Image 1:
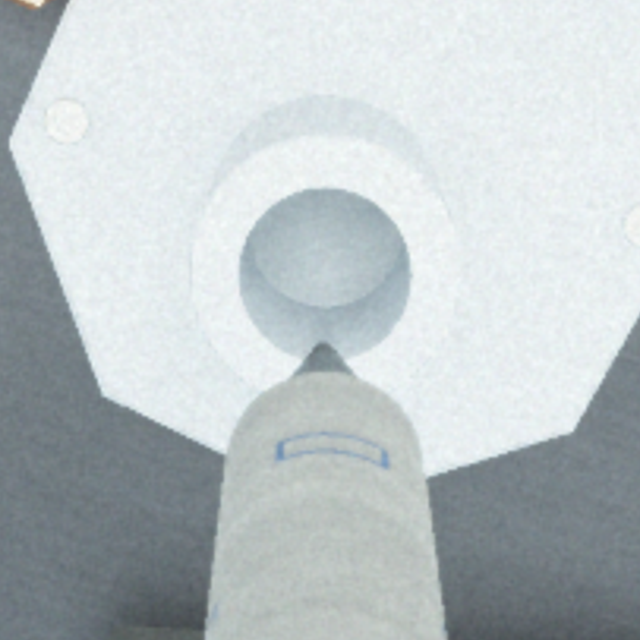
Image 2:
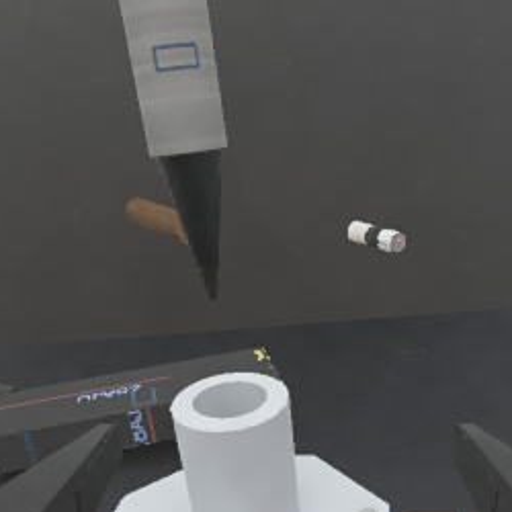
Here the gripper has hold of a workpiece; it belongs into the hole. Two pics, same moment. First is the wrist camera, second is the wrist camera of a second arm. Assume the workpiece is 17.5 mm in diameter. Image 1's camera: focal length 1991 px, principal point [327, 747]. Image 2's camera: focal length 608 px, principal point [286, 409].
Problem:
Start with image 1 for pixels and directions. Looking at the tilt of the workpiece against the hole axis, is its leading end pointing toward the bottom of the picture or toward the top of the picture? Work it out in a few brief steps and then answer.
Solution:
Leading end at [323, 349]
50 mm back along its center line: [324, 536]
If it were straight, that would be at [322, 488]
The difference has a component of 49.4 px toward the bottom of the picture
At about 11.84 px/mm, that's 49.4 / 11.84 = 4.2 mm
Its back end leans asin(4.2 / 50) = 5° that way, so its leading end points toward the top of the picture
=> Up
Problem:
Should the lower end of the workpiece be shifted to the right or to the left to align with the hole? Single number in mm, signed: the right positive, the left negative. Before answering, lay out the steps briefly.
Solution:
Leading end at [323, 349], hole at [325, 276]
Gap along the axis ≈ 27.2 mm
Pushed straight in, it lands at [324, 297]
Its miss has a component of 1.0 px to the left
Scale that way ≈ 8.63 px/mm
Offset = 1.0 / 8.63 = 0.1 mm
=> 0.1
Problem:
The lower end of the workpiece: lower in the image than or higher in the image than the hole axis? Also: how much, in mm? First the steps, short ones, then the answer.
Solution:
Leading end at [323, 349], hole at [325, 276]
Gap along the axis ≈ 27.2 mm
Pushed straight in, it lands at [324, 297]
Its miss has a component of 21.1 px toward the bottom of the picture
Scale that way ≈ 8.69 px/mm
Offset = 21.1 / 8.69 = 2.4 mm
=> Lower, 2.4 mm
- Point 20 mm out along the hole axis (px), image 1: [324, 312]
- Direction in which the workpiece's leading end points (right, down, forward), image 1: [0.00, -0.48, 0.88]
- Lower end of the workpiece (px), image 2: [213, 299]
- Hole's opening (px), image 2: [230, 398]
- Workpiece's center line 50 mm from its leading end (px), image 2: [175, 71]
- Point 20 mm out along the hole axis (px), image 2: [219, 329]
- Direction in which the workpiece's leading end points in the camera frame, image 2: [0.11, 0.90, 0.43]
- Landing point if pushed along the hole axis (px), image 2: [228, 394]
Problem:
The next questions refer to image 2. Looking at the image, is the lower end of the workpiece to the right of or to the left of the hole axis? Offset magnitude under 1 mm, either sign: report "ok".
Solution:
ok
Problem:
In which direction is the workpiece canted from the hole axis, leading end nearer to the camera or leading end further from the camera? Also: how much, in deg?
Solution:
Nearer, 5 deg
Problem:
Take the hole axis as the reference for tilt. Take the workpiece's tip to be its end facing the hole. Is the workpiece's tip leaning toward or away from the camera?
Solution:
It's leaning toward the camera.
